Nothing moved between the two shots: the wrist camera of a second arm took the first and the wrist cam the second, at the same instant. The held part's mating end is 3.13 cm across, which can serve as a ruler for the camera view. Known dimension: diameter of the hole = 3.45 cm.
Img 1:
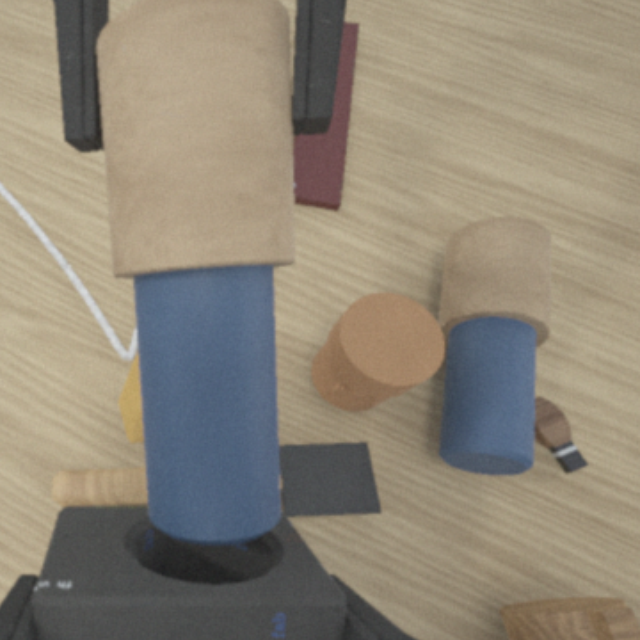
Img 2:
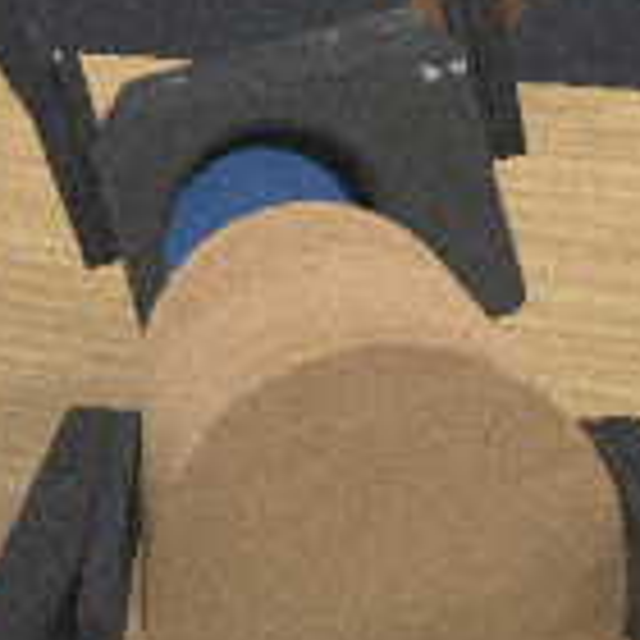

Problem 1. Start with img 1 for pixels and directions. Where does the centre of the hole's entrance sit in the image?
(202, 541)

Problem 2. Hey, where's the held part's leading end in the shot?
(213, 518)

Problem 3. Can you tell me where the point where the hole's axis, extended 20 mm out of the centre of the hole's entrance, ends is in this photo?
(203, 462)

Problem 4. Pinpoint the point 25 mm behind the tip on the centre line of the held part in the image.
(208, 418)

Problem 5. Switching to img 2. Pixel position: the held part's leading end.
(262, 243)

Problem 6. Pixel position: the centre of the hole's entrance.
(277, 233)

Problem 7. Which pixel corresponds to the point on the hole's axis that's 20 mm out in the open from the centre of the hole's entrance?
(282, 267)

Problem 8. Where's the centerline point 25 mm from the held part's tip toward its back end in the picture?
(278, 288)

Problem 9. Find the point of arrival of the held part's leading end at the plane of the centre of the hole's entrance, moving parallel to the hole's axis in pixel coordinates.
(261, 233)

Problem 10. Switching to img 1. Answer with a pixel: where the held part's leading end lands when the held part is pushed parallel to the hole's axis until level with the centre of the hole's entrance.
(213, 542)

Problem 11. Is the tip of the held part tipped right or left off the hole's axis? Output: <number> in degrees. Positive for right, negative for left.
+4.0

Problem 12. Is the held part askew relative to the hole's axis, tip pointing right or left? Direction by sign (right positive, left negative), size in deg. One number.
+4.0

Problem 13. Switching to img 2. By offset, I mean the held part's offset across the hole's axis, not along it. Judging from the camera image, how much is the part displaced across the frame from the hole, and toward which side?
2.7 mm toward the left
